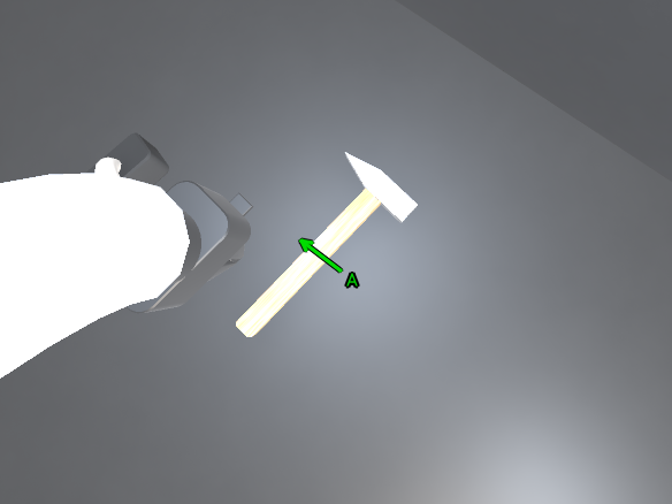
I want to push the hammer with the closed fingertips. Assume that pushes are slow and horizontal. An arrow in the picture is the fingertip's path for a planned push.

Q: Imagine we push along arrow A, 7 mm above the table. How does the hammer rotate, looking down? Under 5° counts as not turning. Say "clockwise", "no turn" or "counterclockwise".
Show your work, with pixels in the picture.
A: The push goes from (340, 270) to (301, 240).
In the picture, it goes mostly left.
The center of mass is at (374, 198).
The push's line passes below the center of mass.
Pushing left, below the center of mass, turns it clockwise.
Answer: clockwise
